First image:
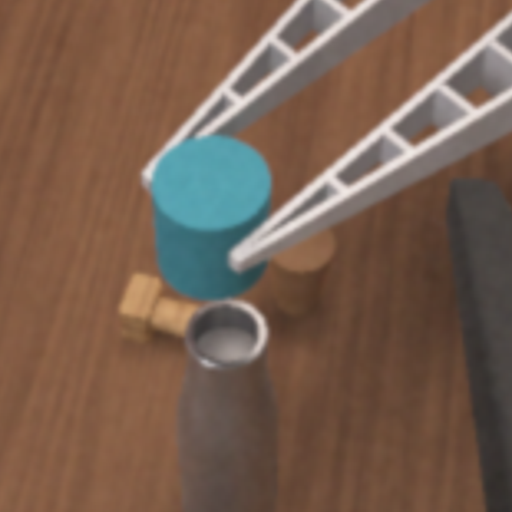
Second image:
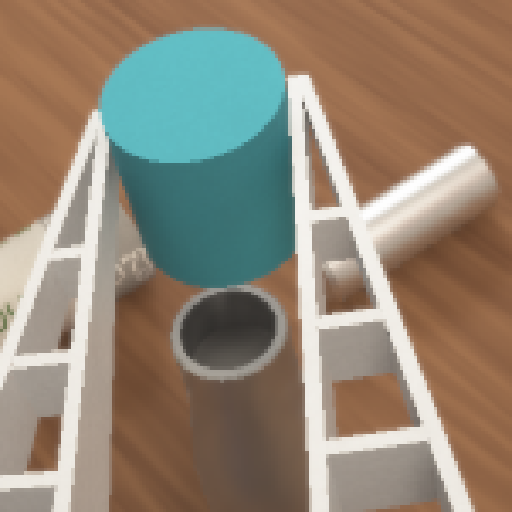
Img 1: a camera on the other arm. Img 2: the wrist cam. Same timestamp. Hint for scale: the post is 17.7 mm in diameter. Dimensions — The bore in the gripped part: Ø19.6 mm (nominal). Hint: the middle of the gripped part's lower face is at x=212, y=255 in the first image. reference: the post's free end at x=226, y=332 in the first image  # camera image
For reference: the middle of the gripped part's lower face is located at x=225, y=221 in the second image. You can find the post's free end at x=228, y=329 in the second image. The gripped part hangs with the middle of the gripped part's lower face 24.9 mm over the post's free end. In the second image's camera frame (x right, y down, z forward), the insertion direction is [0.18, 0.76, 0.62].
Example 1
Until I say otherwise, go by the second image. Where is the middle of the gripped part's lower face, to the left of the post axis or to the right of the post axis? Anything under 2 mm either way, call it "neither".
right
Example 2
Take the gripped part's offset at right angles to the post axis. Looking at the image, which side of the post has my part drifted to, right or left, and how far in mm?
Right, 3.8 mm
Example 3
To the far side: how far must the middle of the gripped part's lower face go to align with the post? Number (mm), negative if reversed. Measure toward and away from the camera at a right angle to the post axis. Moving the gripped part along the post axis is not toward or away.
0.9
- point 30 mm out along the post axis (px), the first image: x=225, y=252
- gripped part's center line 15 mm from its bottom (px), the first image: x=211, y=211
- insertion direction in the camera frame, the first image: [-0.01, 0.69, 0.72]
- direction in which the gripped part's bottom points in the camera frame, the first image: [-0.01, 0.69, 0.72]
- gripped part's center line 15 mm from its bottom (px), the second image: x=205, y=145
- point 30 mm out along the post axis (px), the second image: x=189, y=199
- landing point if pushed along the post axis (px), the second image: x=254, y=326
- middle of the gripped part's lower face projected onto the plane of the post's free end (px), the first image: x=214, y=321
